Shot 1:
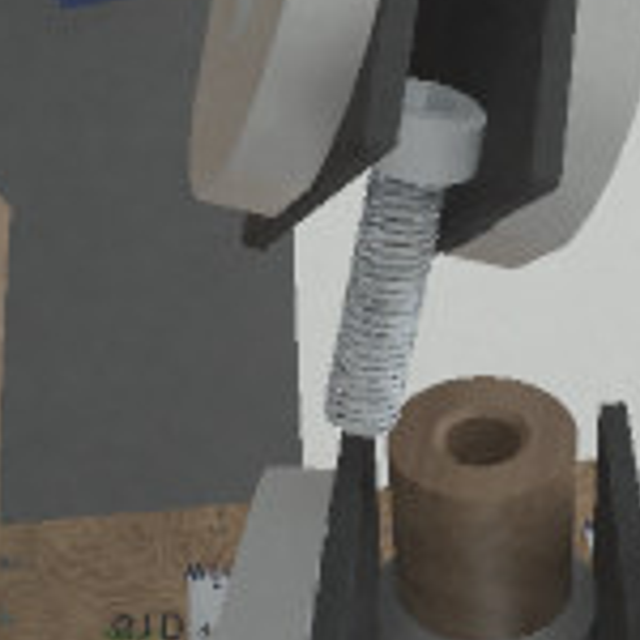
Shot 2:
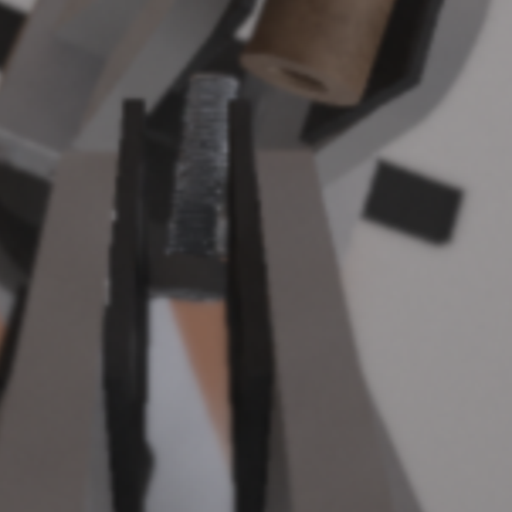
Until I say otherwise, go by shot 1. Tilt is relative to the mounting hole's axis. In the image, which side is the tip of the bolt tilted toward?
Left
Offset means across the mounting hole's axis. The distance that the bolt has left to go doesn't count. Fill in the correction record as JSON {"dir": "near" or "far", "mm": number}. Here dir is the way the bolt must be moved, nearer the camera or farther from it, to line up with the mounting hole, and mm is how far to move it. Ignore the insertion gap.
{"dir": "far", "mm": 1}
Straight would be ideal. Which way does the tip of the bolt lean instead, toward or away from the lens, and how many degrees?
Toward the lens, 7°
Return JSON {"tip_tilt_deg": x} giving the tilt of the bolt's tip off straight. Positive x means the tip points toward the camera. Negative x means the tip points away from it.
{"tip_tilt_deg": 7}
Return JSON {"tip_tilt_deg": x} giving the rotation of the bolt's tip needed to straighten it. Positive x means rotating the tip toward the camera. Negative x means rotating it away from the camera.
{"tip_tilt_deg": -7}
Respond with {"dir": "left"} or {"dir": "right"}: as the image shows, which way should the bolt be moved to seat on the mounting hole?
{"dir": "right"}
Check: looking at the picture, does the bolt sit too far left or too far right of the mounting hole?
Too far left
